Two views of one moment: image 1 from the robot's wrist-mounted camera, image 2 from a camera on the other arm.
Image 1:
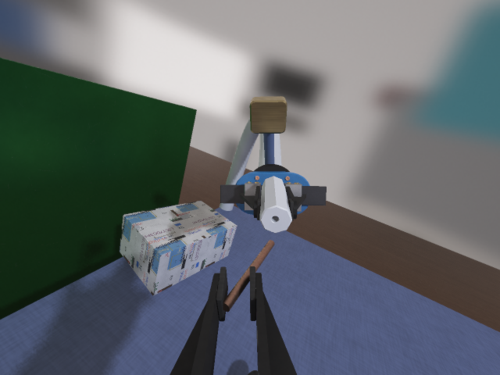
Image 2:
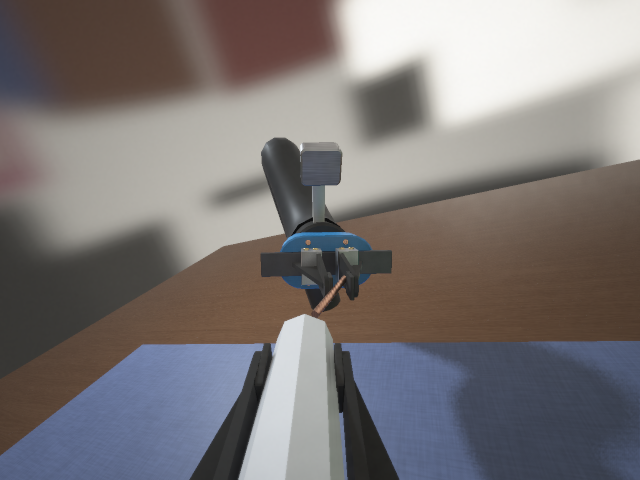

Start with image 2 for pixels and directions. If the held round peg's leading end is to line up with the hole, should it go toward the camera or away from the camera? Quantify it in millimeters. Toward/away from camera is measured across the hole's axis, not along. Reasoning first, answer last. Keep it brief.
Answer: Image 2: tip at (314, 314), hole at (306, 336)
Image 1: tip at (271, 243), hole at (275, 219)
Let g be the gap along the axis, d the offset away from image 2's camera, and s the offset to the right in image 2
s ≈ 3.0 mm
In image 2 it looks 10.4 mm out along the axis: 0.54 g - 0.84 d + 0.02 s = 10.4
In image 1 it looks 13.5 mm out along the axis: 0.52 g + 0.86 d - 0.02 s = 13.5
Solving: g = 22.5 mm, d = 2.2 mm
=> Toward, 2.2 mm

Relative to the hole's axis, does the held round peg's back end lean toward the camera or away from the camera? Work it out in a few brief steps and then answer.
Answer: Tip at (314, 314)
30 mm back along its center line: (335, 289)
If it were straight, that would be at (315, 290)
The difference has a component of 3.4 px toward the camera
At about 1.56 px/mm, that's 3.4 / 1.56 = 2.2 mm
Its back end leans asin(2.2 / 30) = 4° that way, so its tip points away from the camera
=> Toward

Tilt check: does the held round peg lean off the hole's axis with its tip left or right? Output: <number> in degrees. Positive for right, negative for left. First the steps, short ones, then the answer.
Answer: Tip at (314, 314)
30 mm back along its center line: (335, 289)
If it were straight, that would be at (315, 290)
The difference has a component of 19.4 px right
At about 1.66 px/mm, that's 19.4 / 1.66 = 11.7 mm
Its back end leans asin(11.7 / 30) = 23° that way, so its tip points left
=> -23

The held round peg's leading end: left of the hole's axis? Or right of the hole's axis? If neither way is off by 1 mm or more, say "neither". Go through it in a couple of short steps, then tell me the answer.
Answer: Tip at (314, 314), hole at (306, 336)
Gap along the axis ≈ 22.6 mm
Pushed straight in, it lands at (313, 342)
Its miss has a component of 7.5 px right
Scale that way ≈ 2.46 px/mm
Offset = 7.5 / 2.46 = 3.0 mm
=> Right
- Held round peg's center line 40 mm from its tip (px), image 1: (235, 293)
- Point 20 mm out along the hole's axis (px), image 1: (276, 237)
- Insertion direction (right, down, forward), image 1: [0.08, -0.37, 0.92]
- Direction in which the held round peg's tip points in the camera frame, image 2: [-0.39, 0.24, -0.89]
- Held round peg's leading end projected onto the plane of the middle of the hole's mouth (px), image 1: (270, 222)
